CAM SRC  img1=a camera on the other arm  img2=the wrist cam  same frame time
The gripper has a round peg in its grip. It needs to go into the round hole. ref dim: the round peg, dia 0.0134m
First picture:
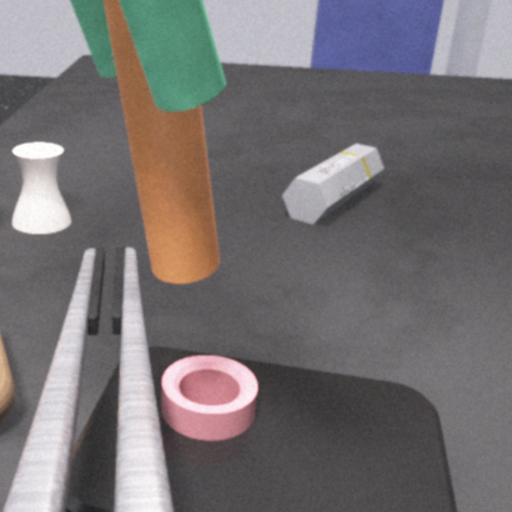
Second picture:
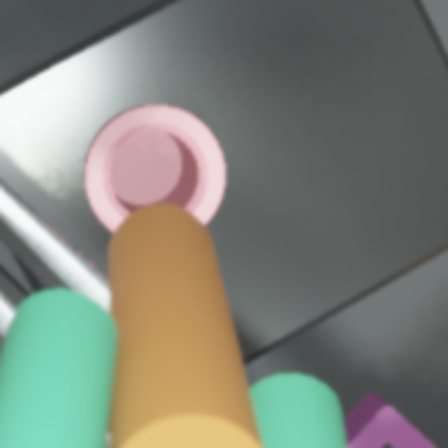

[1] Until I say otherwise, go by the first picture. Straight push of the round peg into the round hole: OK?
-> No. Tilt the round peg's back end 9.2 degrees right and 6.3 degrees farther from the camera, pivoting on its tip. Shift the round peg 6 mm right and 4 mm farther from the camera. Then slide it straight in.
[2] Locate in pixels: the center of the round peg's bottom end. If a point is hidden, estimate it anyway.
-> [185, 263]
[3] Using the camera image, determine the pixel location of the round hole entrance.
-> [209, 382]
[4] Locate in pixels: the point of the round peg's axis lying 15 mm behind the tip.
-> [175, 196]
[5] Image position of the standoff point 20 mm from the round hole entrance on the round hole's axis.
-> [215, 304]
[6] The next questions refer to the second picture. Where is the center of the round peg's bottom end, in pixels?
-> [161, 254]
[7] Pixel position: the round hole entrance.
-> [155, 176]
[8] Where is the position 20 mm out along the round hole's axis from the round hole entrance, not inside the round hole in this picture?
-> [169, 188]
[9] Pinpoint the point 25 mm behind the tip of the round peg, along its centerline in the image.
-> [170, 330]
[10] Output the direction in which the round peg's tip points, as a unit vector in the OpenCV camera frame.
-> [-0.07, -0.31, 0.95]
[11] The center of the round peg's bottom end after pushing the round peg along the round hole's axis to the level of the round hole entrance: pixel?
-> [140, 225]
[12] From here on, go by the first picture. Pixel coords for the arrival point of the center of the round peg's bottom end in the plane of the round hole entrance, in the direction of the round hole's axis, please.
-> [179, 393]
